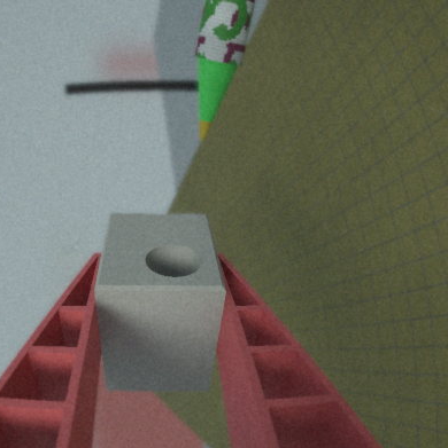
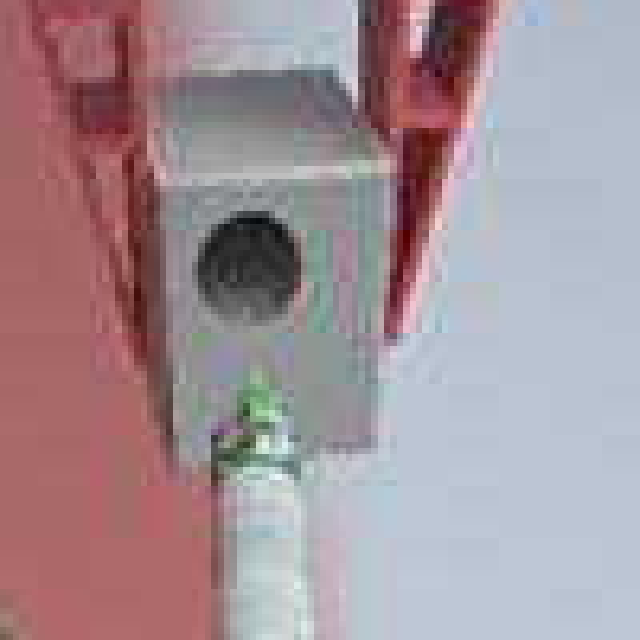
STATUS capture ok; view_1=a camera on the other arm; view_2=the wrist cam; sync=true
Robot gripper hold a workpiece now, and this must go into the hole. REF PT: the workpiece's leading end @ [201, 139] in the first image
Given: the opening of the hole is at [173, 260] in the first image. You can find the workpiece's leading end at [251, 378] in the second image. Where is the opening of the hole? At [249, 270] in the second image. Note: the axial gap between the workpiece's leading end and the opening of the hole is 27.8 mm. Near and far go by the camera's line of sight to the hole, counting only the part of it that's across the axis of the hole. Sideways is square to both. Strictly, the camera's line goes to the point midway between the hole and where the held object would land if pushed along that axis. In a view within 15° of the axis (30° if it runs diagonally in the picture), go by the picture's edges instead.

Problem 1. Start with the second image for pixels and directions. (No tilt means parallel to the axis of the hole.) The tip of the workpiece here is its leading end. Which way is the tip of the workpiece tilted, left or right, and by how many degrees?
Right, 7 degrees
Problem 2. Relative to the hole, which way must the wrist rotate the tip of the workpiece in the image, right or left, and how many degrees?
Left, 7 degrees
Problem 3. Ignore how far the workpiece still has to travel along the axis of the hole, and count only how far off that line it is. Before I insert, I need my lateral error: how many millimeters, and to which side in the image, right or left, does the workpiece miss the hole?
4.1 mm, left
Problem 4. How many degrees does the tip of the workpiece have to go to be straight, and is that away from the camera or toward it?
3°, toward the camera
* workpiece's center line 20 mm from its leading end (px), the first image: [222, 36]
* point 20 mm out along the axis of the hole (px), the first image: [177, 176]
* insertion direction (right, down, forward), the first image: [0.00, 0.80, 0.60]
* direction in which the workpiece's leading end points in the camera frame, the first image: [-0.14, 0.79, 0.60]
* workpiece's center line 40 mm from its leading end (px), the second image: [260, 578]
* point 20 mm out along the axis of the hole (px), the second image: [279, 343]
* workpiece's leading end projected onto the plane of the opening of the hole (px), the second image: [212, 273]
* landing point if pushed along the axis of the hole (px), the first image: [193, 260]
